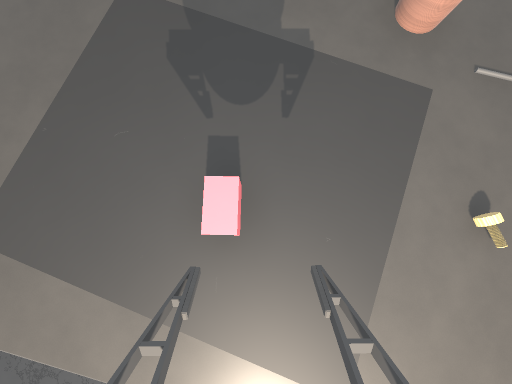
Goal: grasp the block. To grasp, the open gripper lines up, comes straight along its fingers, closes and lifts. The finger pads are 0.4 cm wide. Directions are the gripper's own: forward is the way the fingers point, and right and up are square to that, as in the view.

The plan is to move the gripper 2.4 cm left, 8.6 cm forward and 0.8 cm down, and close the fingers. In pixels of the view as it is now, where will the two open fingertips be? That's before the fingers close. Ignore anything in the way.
(194, 206) and (260, 205)

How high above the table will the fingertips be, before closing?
2.2 cm

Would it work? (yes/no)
yes

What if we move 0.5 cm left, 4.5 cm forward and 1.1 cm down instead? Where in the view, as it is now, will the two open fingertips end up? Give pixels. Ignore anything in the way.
(208, 236) and (288, 235)

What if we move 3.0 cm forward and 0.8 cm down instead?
(212, 245) and (300, 244)
